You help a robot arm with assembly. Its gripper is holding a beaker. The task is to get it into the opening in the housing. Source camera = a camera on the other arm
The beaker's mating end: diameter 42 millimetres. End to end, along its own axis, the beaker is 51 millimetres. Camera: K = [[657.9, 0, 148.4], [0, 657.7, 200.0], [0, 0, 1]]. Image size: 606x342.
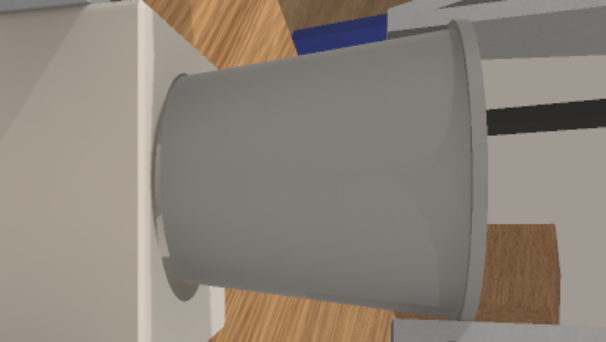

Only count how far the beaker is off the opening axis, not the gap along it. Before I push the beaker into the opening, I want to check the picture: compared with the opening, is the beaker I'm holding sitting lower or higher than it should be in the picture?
higher
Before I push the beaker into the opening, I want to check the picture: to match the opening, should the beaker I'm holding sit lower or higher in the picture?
lower
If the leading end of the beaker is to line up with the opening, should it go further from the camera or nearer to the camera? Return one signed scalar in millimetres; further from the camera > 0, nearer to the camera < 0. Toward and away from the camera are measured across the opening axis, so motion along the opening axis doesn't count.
+6.2
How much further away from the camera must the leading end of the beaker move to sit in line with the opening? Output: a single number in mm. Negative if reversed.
+6.2
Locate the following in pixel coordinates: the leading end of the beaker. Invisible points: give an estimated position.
[190, 179]
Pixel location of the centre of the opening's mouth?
[188, 187]
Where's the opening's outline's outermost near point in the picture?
[154, 188]
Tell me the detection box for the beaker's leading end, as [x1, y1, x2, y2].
[159, 76, 212, 282]
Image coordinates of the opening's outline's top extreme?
[188, 74]
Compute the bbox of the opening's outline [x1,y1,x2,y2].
[155, 73, 212, 301]
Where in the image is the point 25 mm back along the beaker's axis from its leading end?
[315, 177]
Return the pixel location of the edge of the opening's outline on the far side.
[213, 186]
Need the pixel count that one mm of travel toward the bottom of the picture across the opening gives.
4.6
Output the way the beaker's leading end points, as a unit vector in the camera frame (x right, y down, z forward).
[-0.95, 0.01, 0.31]
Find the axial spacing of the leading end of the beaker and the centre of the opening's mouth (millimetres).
1.9
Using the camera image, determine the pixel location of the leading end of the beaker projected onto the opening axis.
[197, 187]
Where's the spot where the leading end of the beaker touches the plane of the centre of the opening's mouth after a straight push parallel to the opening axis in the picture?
[181, 179]
